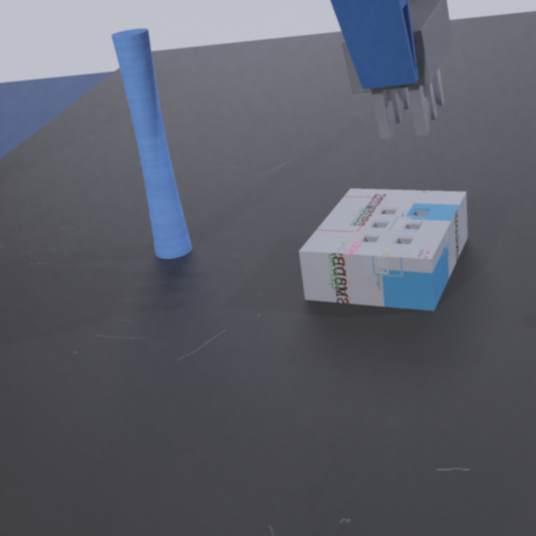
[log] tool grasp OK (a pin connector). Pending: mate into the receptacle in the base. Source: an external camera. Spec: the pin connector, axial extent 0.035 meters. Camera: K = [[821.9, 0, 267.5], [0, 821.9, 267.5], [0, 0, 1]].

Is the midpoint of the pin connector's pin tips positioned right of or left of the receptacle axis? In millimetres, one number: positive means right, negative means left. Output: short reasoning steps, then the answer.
Leading end at (413, 119), receptacle at (395, 224)
Gap along the axis ≈ 37.6 mm
Pushed straight in, it lands at (419, 222)
Its miss has a component of 23.7 px right
Scale that way ≈ 2.84 px/mm
Offset = 23.7 / 2.84 = 8.3 mm
Final answer: 8.3
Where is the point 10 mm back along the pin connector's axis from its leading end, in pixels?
(408, 91)
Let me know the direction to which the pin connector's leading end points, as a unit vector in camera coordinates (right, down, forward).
[0.25, 0.84, 0.48]
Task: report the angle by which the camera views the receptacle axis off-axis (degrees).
66°
